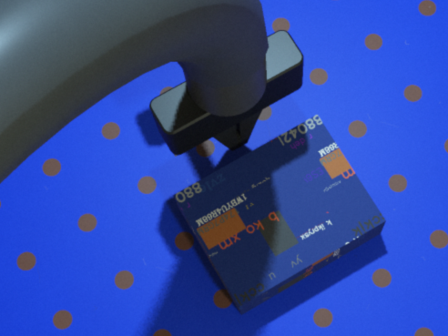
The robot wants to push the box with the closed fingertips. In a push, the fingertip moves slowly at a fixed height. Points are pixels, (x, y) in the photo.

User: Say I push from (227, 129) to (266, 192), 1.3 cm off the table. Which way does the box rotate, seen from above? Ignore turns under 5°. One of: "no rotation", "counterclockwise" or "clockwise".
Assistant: no rotation
